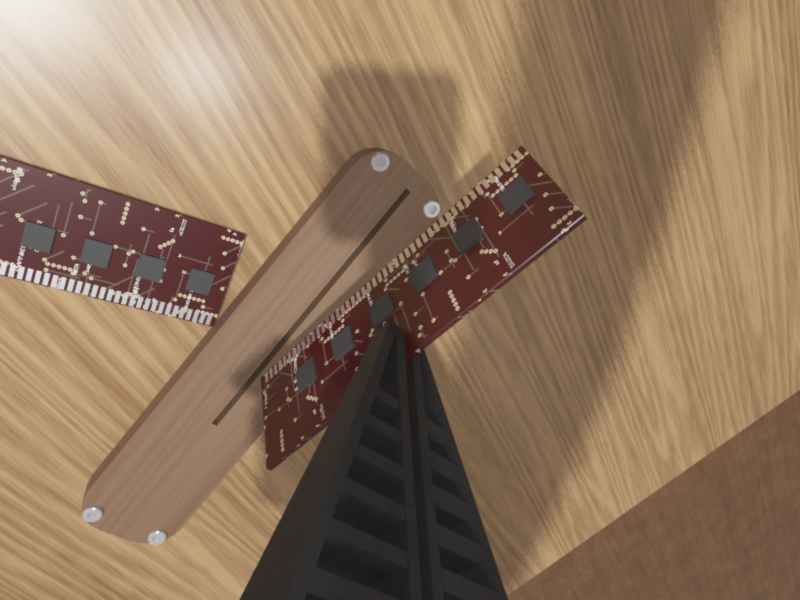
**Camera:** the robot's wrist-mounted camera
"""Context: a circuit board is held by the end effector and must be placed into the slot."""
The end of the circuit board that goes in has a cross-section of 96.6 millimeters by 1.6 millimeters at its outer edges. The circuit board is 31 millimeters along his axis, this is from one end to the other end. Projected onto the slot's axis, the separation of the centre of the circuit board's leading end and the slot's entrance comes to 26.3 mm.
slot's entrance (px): (308, 310)
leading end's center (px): (379, 274)
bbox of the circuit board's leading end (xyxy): [266, 152, 516, 373]
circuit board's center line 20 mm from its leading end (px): (396, 325)
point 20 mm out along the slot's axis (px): (321, 337)
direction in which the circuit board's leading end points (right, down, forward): [-0.23, -0.65, 0.73]
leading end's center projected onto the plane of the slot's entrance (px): (355, 246)
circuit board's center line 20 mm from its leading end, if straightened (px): (403, 302)

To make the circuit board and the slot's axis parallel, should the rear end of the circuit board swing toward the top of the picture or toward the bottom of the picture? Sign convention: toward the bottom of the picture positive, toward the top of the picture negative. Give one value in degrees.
-18

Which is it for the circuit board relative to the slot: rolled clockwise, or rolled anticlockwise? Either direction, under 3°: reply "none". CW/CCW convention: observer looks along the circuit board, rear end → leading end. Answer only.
none

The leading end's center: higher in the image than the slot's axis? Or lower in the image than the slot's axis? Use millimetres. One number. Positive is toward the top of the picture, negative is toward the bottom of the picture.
19.3

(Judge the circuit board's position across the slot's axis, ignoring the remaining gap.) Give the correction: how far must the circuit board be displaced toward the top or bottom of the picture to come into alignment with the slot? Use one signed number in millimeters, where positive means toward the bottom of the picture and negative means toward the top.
+19.3 mm

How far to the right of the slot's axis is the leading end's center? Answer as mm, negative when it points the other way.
15.5

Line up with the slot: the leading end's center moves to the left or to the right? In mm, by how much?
15.5 mm left
